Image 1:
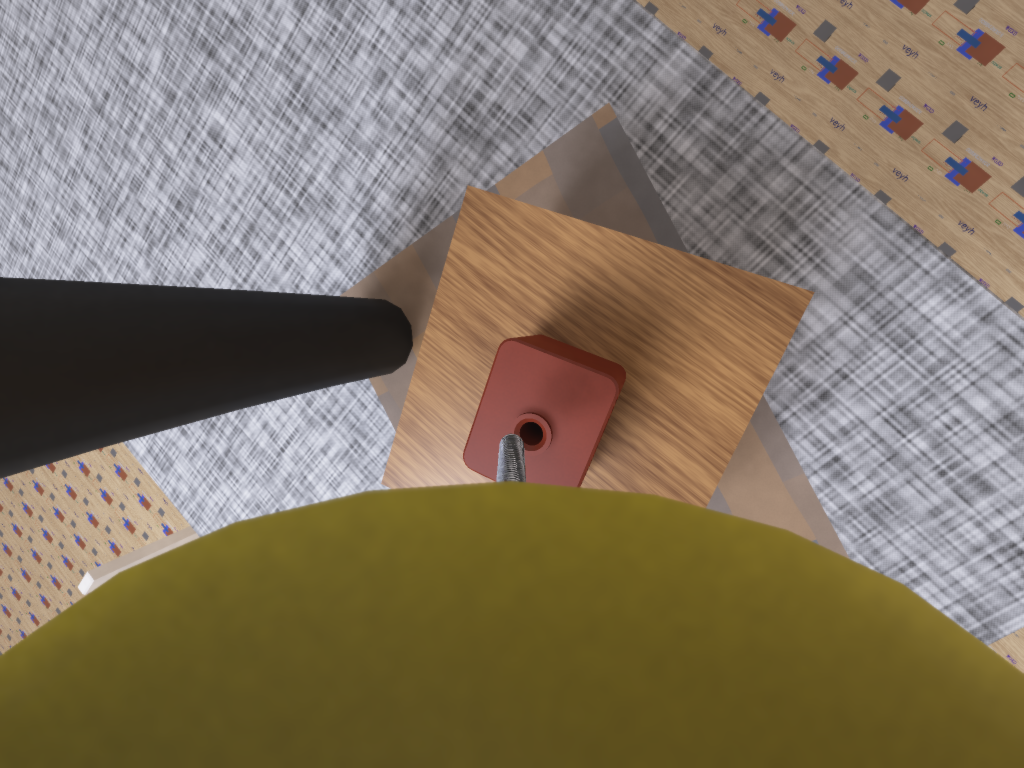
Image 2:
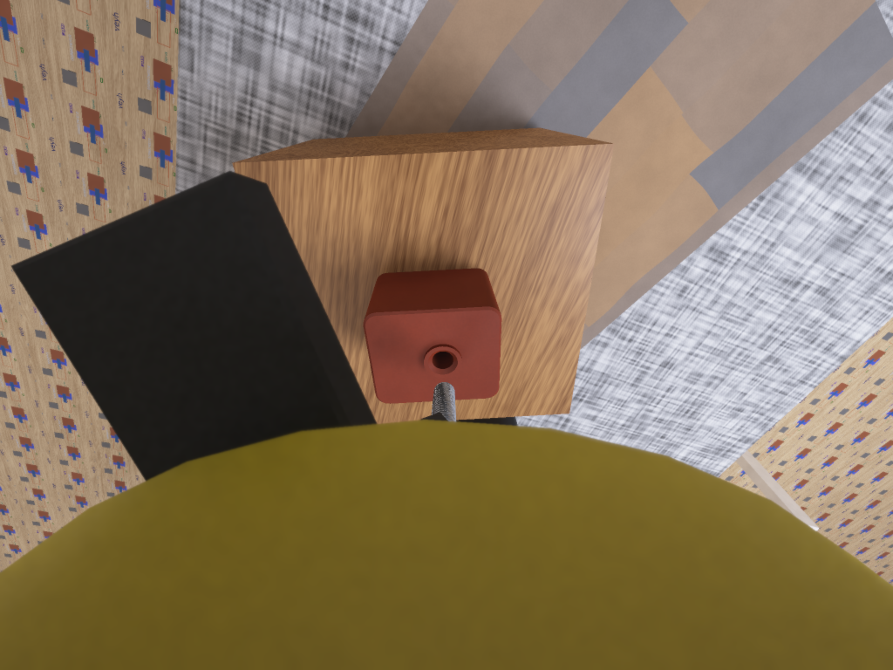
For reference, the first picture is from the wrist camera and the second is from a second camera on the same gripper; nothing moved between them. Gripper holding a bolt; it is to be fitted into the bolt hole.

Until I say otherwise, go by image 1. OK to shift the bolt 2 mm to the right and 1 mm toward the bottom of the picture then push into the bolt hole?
No. Tilt the bolt's back end 17.5° to the left and 4.7° toward the top of the picture, pivoting on its tip. Then make that move, and slide it straight in.
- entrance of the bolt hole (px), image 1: [530, 434]
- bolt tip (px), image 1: [511, 444]
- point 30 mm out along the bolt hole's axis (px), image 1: [502, 460]
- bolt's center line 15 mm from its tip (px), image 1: [511, 463]
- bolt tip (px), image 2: [444, 391]
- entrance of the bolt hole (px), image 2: [442, 362]
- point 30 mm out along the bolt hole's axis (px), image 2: [445, 413]
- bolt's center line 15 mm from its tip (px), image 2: [443, 408]
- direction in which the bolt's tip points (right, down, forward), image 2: [0.01, -0.23, 0.97]
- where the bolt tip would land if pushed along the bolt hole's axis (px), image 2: [443, 366]
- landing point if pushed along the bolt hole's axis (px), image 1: [525, 432]
